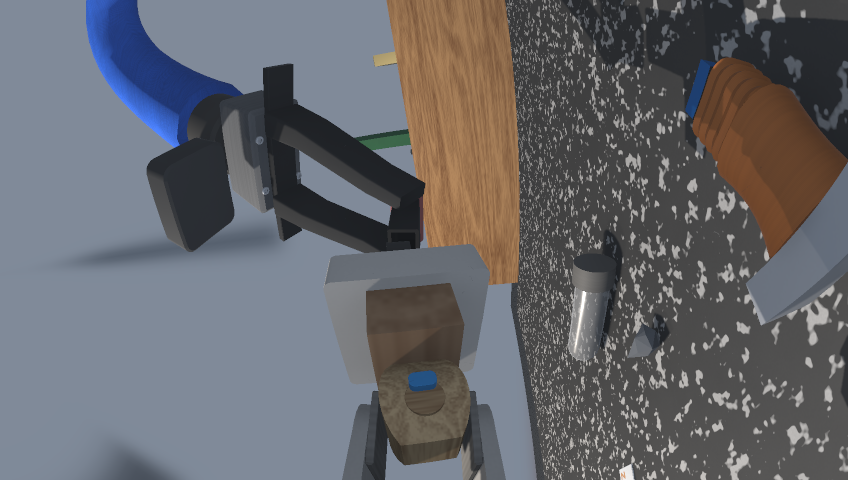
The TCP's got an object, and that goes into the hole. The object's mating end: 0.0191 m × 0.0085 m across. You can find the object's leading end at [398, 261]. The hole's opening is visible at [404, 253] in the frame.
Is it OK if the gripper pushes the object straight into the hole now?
Not yet. Swing the object's rear end 9 degrees left, pivoting on its tip. Shift the object 0.18 cm right. Then guide it straight in.
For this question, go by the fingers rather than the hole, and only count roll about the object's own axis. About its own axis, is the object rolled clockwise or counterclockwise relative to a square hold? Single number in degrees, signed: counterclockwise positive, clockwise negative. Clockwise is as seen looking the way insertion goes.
0
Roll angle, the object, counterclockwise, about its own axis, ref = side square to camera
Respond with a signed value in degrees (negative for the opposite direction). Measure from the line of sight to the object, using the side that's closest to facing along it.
-4
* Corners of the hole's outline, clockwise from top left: [390, 232], [415, 232], [416, 273], [394, 273]
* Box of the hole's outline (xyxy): [390, 232, 416, 273]
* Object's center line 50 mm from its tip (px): [416, 373]
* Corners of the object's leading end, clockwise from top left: [386, 242], [408, 240], [410, 279], [389, 281]
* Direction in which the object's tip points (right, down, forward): [-0.15, -0.53, 0.83]
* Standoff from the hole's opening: 0.52 cm
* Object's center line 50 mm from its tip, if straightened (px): [387, 376]
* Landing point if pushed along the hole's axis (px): [399, 253]
